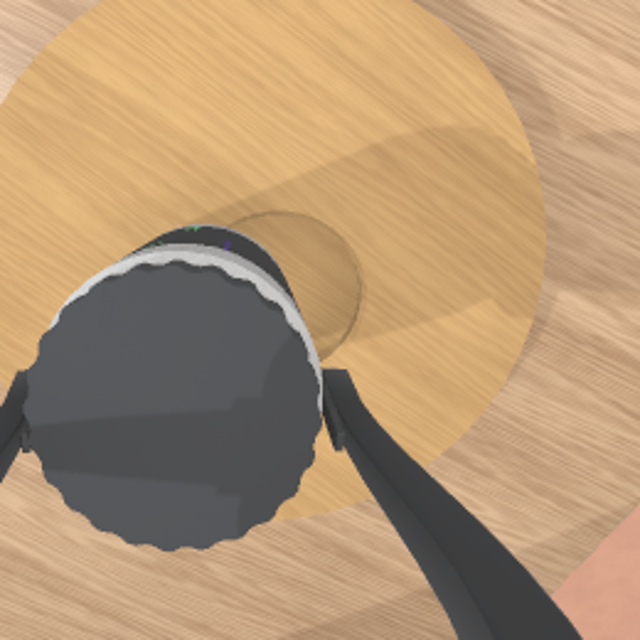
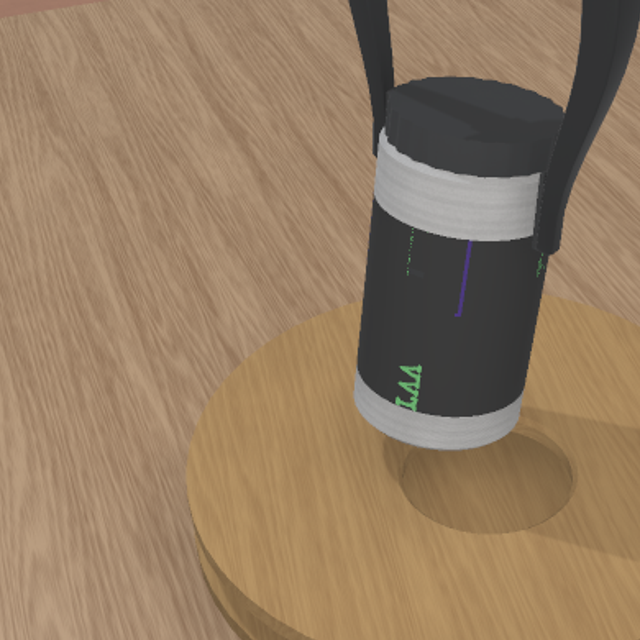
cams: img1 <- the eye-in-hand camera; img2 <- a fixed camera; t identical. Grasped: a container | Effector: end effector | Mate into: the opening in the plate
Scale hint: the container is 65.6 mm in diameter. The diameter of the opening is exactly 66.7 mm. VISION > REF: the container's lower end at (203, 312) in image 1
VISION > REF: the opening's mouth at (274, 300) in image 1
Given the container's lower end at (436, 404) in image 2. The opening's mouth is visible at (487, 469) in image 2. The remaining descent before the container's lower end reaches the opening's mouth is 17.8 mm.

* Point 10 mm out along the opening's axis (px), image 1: (275, 309)
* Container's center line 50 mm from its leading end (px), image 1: (194, 341)
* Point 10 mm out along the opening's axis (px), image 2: (487, 450)
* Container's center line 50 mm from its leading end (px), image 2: (452, 293)
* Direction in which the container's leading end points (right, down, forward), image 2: [-0.11, 0.83, 0.54]
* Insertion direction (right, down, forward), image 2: [0.02, 0.77, 0.63]
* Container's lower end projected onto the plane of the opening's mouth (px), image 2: (436, 438)
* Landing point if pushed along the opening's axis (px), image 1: (206, 297)
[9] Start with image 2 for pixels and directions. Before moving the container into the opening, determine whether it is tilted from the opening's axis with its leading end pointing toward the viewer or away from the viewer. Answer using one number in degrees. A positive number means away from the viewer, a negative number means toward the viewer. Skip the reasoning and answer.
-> -7
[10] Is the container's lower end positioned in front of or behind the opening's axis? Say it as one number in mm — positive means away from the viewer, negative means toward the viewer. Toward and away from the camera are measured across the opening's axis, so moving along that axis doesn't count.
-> 17.6
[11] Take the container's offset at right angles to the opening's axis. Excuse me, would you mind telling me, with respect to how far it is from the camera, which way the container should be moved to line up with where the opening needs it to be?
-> Nearer the camera
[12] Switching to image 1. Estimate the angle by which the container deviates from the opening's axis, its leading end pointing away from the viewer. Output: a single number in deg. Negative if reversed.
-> 10
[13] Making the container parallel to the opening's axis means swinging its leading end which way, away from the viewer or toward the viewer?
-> Toward
